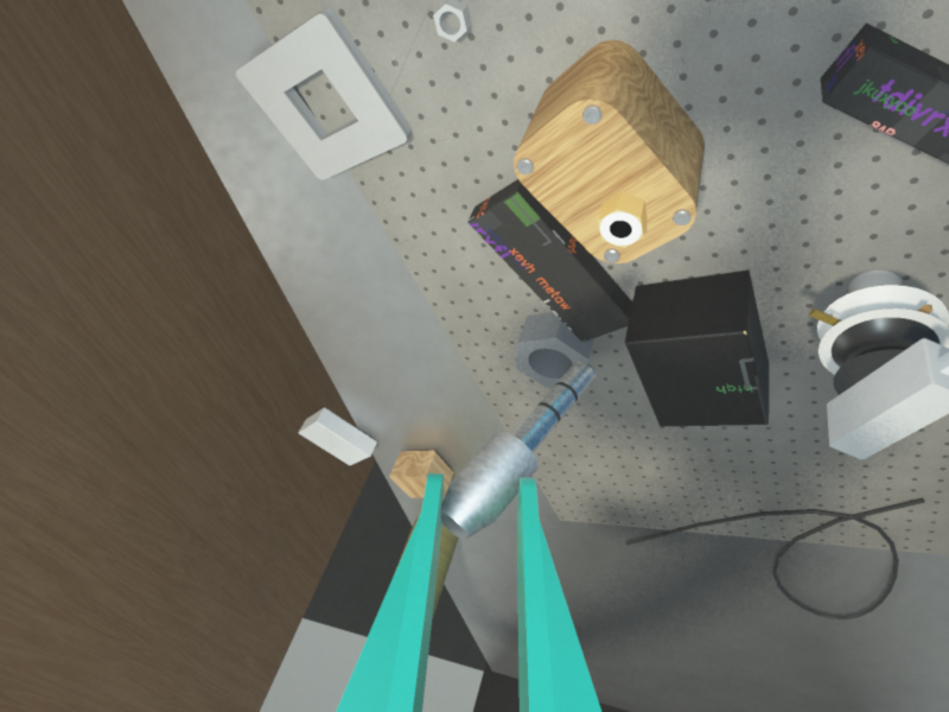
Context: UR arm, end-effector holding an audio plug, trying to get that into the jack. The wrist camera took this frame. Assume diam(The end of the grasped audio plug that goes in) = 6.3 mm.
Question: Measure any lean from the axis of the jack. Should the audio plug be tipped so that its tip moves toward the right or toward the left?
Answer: Its tip should move toward the left.
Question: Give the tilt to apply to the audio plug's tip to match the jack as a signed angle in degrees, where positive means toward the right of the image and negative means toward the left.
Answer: -21°
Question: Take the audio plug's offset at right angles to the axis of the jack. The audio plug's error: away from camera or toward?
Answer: Away from the camera.
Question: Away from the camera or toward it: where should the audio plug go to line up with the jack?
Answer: Toward it
